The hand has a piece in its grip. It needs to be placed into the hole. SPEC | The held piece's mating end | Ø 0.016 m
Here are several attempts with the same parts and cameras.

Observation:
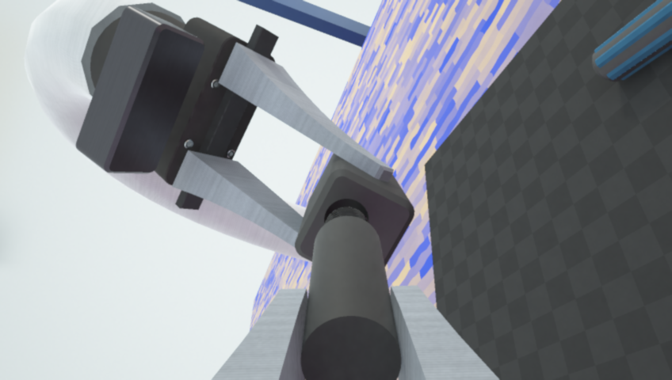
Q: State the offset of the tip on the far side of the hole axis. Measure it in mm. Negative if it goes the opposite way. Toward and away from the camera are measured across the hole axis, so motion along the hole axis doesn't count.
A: 0

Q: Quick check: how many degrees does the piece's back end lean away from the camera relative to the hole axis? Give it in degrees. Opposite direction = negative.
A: 0

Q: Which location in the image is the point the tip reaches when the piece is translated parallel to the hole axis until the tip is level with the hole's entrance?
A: [346, 220]

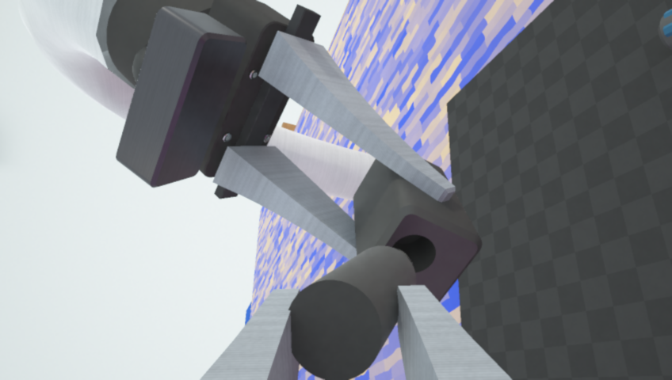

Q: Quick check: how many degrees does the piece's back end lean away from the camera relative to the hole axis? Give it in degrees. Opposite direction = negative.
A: -30

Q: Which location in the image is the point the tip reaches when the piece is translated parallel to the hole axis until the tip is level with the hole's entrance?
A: [388, 256]

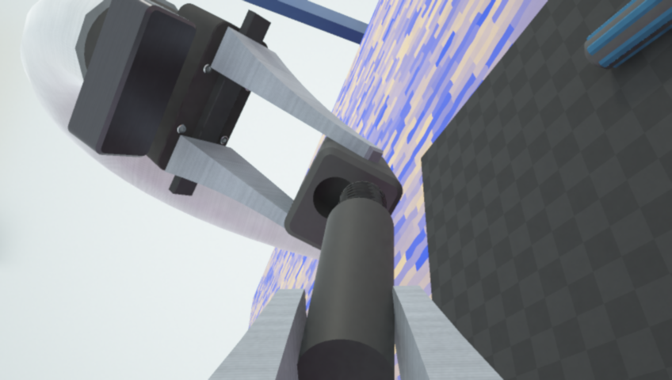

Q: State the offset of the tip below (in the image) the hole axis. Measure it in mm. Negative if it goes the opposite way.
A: -2

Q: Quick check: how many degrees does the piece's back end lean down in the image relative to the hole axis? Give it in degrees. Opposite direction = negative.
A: 10

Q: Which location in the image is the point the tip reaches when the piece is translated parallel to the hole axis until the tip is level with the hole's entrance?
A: [361, 193]

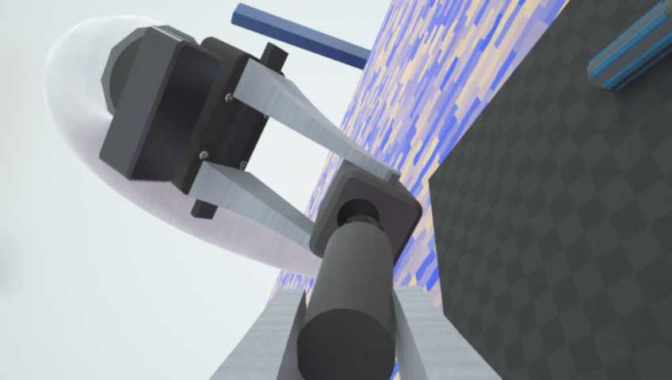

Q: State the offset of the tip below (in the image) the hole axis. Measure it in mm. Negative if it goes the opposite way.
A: 2

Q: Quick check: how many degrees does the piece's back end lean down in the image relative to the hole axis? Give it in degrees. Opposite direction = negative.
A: 0

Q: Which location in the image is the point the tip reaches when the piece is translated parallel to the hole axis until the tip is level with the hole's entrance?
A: [359, 224]

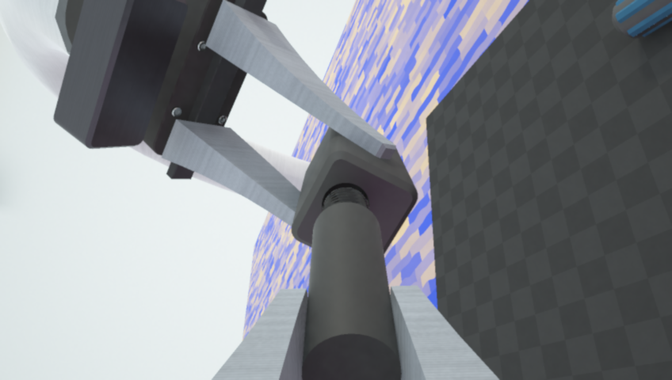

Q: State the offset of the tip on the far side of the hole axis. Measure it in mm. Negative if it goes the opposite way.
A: 0

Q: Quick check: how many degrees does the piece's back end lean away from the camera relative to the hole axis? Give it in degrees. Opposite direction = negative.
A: 0

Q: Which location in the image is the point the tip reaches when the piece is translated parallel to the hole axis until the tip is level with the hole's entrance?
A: [345, 205]
